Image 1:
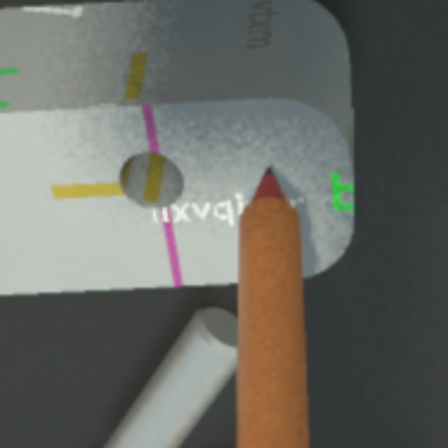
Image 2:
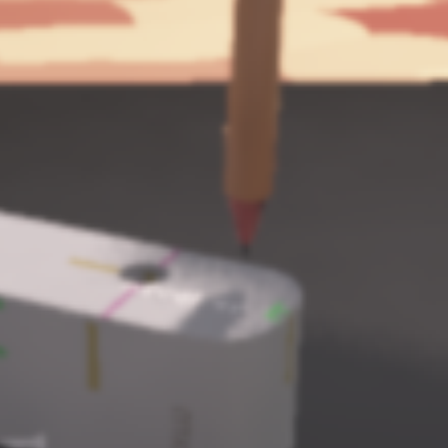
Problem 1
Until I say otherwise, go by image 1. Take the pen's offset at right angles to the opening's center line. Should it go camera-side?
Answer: No.
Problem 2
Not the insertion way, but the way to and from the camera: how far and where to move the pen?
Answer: 8.3 mm farther from the camera
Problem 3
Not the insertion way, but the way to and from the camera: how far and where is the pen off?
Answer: 8.3 mm too close to the camera
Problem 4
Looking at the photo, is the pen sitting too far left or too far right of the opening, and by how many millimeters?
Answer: Too far right, 17.2 mm
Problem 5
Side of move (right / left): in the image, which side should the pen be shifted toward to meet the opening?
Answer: Left
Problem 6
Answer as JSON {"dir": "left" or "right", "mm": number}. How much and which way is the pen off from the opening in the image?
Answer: {"dir": "right", "mm": 17.2}
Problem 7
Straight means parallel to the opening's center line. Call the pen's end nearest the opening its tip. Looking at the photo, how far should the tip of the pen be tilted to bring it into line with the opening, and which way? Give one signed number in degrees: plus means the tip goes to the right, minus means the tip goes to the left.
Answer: 2°
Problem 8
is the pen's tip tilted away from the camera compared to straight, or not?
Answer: no
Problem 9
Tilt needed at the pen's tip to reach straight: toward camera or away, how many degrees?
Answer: Away, 2°
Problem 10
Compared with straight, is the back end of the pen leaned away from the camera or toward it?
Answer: Away from the camera
